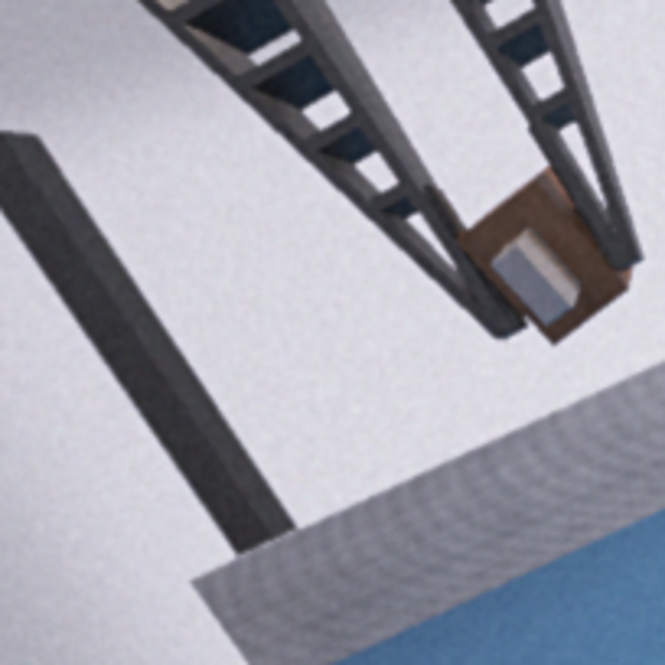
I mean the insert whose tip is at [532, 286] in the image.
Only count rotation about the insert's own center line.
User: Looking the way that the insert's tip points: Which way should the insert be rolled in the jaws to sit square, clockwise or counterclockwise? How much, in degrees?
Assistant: 7° counterclockwise

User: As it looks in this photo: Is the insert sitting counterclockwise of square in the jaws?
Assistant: Yes
